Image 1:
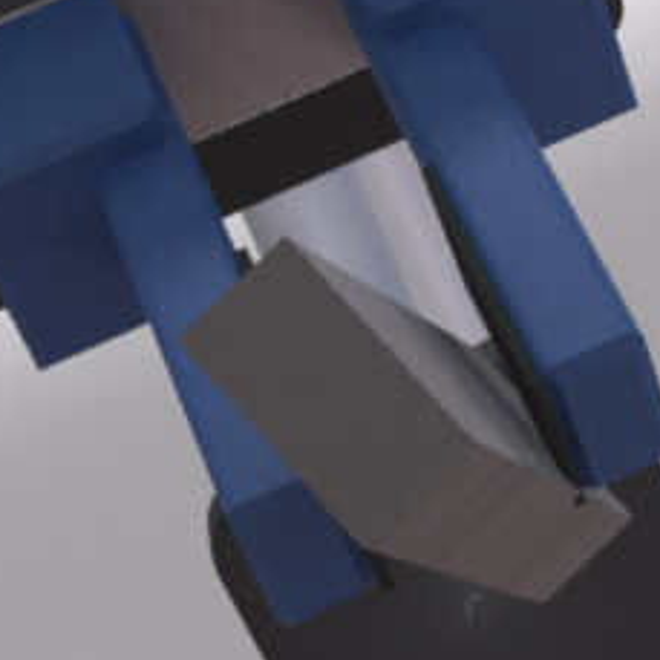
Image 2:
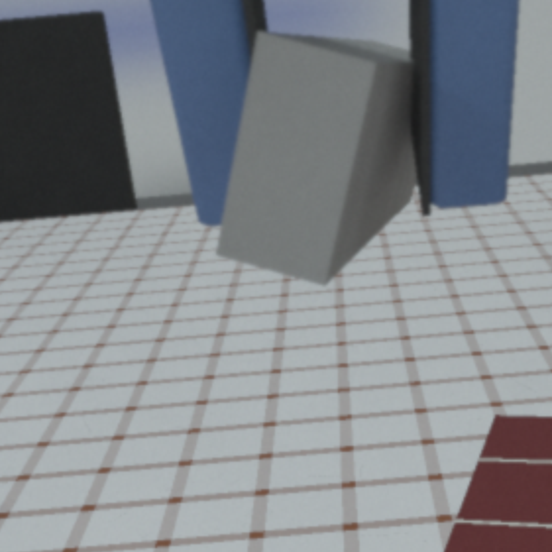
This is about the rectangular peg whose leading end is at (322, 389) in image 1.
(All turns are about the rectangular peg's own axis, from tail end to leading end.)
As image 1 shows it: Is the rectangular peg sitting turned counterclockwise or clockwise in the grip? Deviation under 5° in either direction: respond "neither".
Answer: Counterclockwise

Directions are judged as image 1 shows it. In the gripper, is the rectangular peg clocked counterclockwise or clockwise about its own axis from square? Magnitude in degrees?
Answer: 18° counterclockwise

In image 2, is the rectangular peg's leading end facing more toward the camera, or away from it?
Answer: Away

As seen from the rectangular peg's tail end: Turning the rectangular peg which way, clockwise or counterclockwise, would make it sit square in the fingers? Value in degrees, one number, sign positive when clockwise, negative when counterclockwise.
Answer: -18

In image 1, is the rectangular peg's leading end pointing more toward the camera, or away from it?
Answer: Toward

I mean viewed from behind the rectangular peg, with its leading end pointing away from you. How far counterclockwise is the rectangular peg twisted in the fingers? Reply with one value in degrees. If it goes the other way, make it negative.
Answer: -18
